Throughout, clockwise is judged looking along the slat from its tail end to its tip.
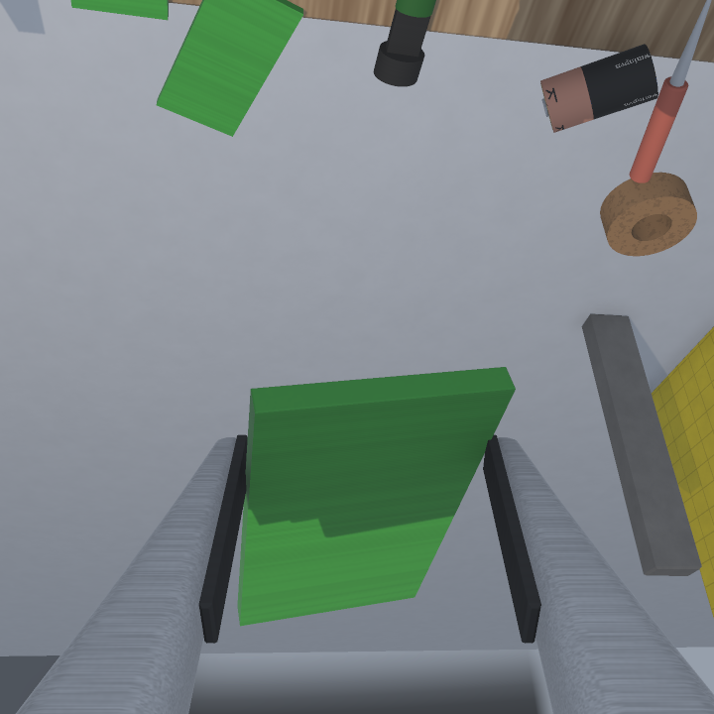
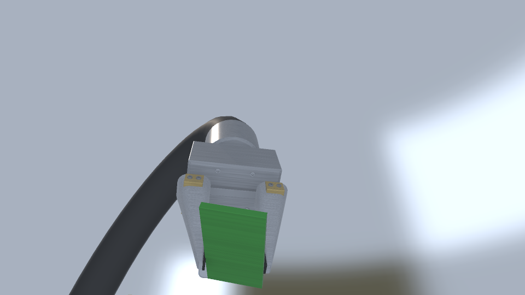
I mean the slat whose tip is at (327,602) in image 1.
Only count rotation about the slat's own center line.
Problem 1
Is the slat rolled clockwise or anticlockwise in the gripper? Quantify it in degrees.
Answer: 13° anticlockwise
